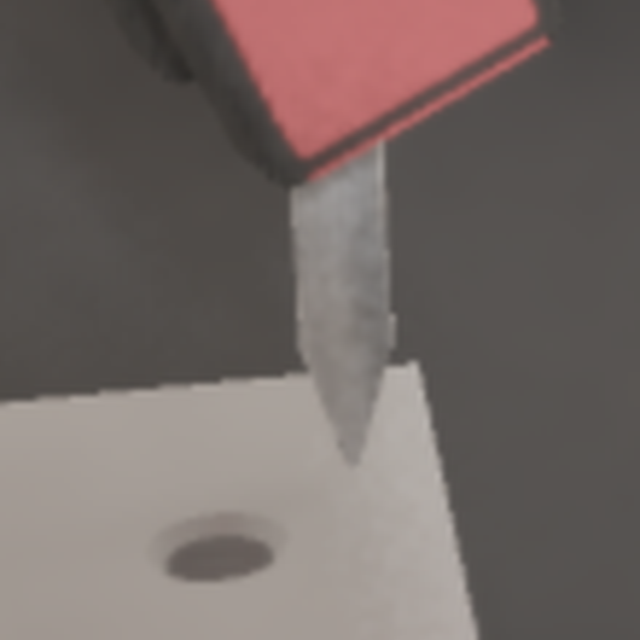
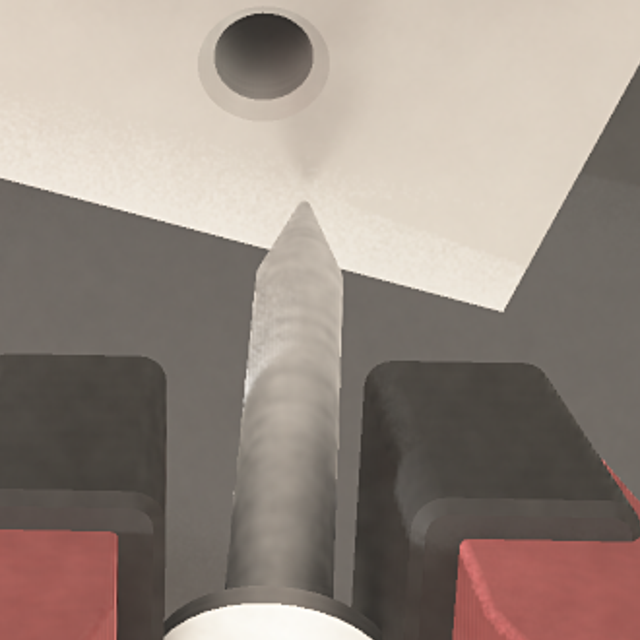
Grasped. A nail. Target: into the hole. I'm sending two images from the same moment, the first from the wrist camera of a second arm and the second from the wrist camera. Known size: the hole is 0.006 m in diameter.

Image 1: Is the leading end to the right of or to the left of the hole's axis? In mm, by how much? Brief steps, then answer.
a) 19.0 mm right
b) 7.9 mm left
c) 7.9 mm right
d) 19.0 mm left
Leading end at (352, 463), hole at (218, 546)
Gap along the axis ≈ 1.6 mm
Pushed straight in, it lands at (354, 488)
Its miss has a component of 141.5 px to the right
Scale that way ≈ 18.0 px/mm
Offset = 141.5 / 18.0 = 7.9 mm
Answer: c
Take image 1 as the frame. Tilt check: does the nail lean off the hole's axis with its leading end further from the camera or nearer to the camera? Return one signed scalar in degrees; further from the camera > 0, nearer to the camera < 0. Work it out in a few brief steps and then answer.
If it were straight, the nail would be seen about 63° from end-on
It's seen about 60° from end-on
Its rear end leans 63 - 60 = 3° nearer to the camera, so its leading end points further from the camera
Answer: 3
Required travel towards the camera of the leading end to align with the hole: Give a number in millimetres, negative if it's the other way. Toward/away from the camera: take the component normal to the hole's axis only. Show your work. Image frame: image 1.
Image 1: leading end at (352, 463), hole at (218, 546)
Image 2: leading end at (304, 205), hole at (263, 65)
Let g be the gap along the axis, d the offset away from image 1's camera, and s the offset to the right in image 1
s ≈ 7.9 mm
In image 1 it looks 3.9 mm out along the axis: 0.88 g + 0.47 d - 0.01 s = 3.9
In image 2 it looks 2.6 mm across the axis (right is positive): 0.95 d - 0.32 s = 2.6
Solving: g = 1.6 mm, d = 5.4 mm
Answer: 5.4
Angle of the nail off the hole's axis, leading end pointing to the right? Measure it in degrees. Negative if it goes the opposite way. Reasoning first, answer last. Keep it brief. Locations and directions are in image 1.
Leading end at (352, 463)
10 mm back along its center line: (344, 309)
If it were straight, that would be at (339, 305)
The difference has a component of 4.6 px to the right
At about 18.14 px/mm, that's 4.6 / 18.14 = 0.3 mm
Its rear end leans asin(0.3 / 10) = 2° that way, so its leading end points to the left
Answer: -2
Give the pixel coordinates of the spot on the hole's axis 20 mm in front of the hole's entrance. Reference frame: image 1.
(182, 215)
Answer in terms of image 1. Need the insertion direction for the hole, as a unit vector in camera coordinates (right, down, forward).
[-0.01, 0.89, 0.45]
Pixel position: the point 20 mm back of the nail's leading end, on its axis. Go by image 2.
(289, 423)
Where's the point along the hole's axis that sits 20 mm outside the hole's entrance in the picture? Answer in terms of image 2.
(262, 266)
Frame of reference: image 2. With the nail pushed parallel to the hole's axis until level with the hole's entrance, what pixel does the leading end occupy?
(303, 191)
